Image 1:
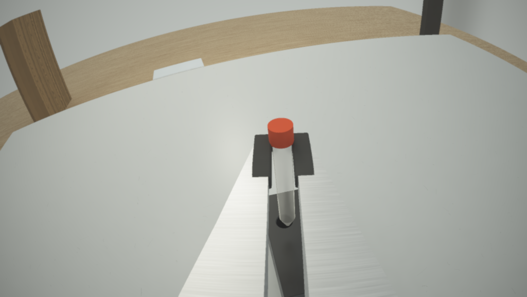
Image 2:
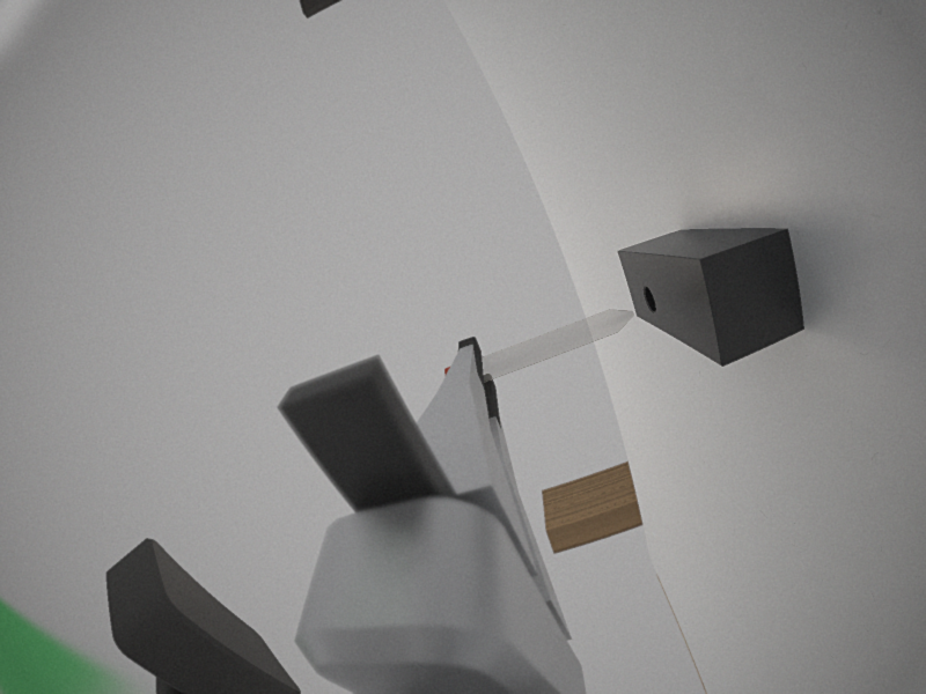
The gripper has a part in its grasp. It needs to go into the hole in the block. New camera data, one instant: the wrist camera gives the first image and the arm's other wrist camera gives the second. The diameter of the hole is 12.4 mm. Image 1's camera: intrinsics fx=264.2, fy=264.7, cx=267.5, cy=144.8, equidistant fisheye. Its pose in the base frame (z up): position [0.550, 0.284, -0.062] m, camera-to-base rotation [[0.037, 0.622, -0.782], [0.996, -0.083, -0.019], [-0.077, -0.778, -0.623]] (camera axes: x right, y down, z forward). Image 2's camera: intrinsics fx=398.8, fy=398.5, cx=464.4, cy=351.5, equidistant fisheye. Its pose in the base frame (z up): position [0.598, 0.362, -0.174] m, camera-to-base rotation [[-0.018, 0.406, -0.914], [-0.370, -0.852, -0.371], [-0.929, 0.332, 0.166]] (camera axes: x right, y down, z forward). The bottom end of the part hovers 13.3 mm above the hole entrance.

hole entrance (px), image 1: (284, 221)
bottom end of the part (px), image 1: (287, 224)
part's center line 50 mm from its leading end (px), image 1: (284, 175)
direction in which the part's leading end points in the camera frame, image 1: [0.10, 0.78, 0.62]
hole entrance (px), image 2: (649, 299)
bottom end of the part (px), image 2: (633, 313)
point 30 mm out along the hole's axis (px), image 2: (591, 320)
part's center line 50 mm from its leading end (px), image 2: (526, 353)
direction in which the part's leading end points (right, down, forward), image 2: [0.92, -0.35, -0.17]
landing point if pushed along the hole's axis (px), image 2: (659, 303)
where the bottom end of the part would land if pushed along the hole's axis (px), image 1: (288, 234)
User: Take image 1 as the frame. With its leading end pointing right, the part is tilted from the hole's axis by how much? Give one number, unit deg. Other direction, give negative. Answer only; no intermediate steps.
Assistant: 1
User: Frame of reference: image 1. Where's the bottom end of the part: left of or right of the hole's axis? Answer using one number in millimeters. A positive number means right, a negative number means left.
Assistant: 2.5
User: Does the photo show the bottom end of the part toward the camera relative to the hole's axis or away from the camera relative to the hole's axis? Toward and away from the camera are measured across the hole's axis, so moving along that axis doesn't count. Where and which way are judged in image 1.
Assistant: toward
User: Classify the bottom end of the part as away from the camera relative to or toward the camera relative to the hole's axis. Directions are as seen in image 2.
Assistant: toward
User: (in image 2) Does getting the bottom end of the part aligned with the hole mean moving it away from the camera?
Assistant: yes
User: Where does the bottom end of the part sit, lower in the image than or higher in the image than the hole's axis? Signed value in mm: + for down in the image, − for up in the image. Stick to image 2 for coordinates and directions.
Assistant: 3.3
